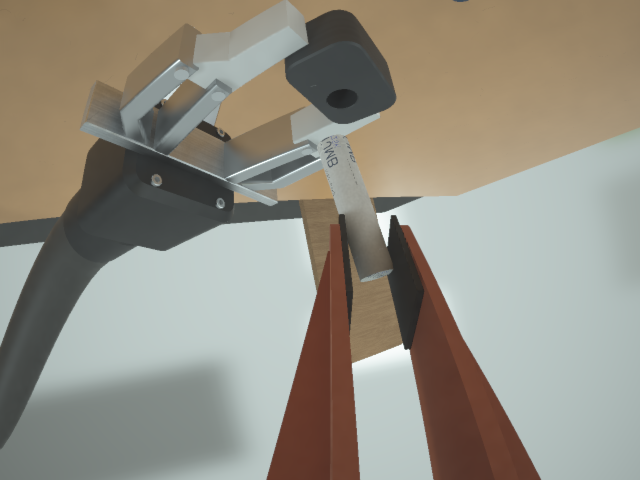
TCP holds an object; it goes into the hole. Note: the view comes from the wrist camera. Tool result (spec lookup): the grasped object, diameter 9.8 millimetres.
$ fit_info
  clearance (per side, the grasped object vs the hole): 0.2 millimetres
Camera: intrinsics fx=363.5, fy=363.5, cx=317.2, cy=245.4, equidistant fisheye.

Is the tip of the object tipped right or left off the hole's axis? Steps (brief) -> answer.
Tip at (332, 144)
30 mm back along its center line: (363, 232)
If it were straight, that would be at (343, 236)
The difference has a component of 20.1 px right
At about 3.62 px/mm, that's 20.1 / 3.62 = 5.6 mm
Its rear end leans asin(5.6 / 30) = 11° that way, so its tip points left
Answer: left

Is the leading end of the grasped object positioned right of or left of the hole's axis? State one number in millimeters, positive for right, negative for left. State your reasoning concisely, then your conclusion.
Tip at (332, 144), hole at (342, 99)
Gap along the axis ≈ 16.8 mm
Pushed straight in, it lands at (326, 102)
Its miss has a component of 15.7 px left
Scale that way ≈ 3.04 px/mm
Offset = 15.7 / 3.04 = 5.2 mm
Answer: -5.2

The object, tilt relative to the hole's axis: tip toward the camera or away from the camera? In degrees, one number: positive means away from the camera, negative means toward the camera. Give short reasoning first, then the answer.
If it were straight, the object would be seen about 57° from end-on
It's seen about 59° from end-on
Its rear end leans 59 - 57 = 2° away from the camera, so its tip points toward the camera
Answer: -2

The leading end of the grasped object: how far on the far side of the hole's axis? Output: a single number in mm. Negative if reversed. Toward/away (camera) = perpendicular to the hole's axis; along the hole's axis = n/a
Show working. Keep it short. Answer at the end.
Tip at (332, 144), hole at (342, 99)
Gap along the axis ≈ 16.8 mm
Pushed straight in, it lands at (326, 102)
Its miss has a component of 0.7 px away from the camera
Scale that way ≈ 1.88 px/mm
Offset = 0.7 / 1.88 = 0.4 mm
Answer: 0.4
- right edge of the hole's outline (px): (357, 97)
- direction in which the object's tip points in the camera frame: [-0.27, -0.92, 0.28]
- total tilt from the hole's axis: 11 deg
